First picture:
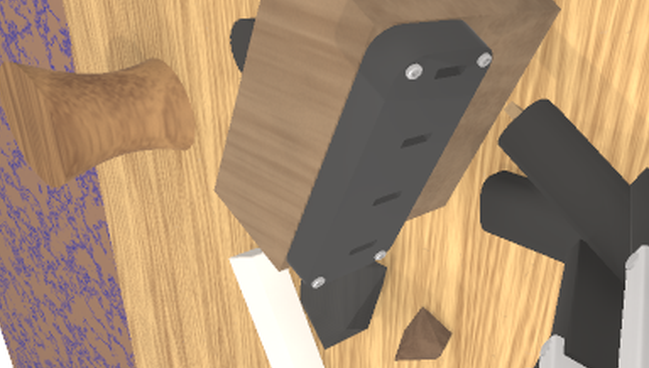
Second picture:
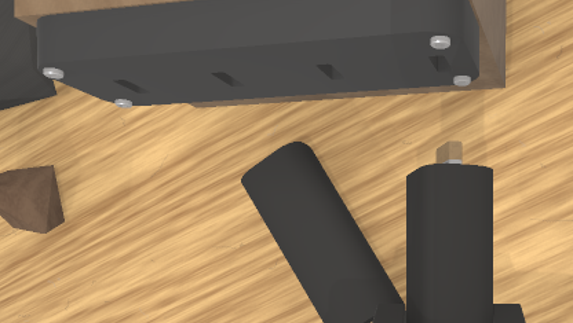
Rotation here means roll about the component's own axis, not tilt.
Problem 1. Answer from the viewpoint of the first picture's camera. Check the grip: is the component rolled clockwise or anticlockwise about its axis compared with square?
Clockwise
